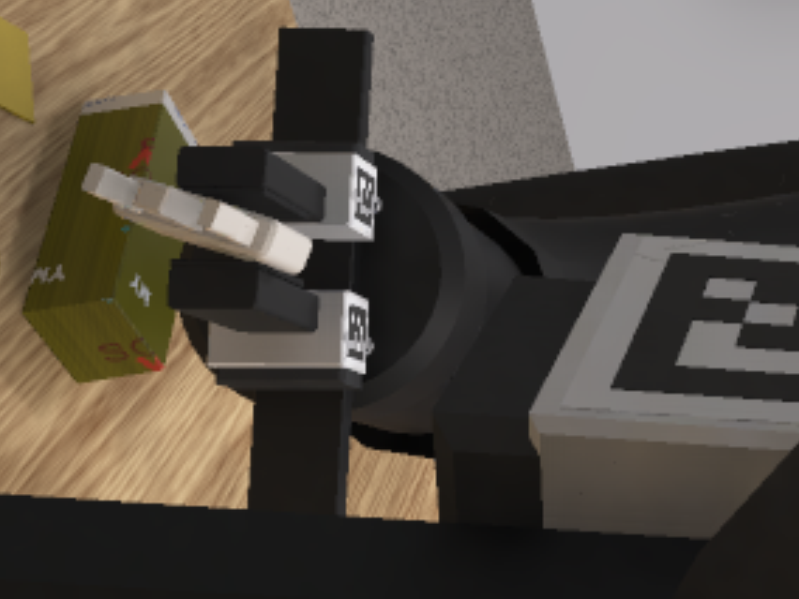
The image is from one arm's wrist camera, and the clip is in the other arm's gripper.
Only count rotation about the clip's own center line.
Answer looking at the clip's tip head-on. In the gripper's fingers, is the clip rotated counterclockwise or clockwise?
clockwise
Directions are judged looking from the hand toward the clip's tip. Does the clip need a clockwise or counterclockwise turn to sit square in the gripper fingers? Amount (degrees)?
clockwise, 17 degrees
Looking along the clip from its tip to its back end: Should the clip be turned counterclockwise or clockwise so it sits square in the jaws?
counterclockwise
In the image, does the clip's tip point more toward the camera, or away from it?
toward
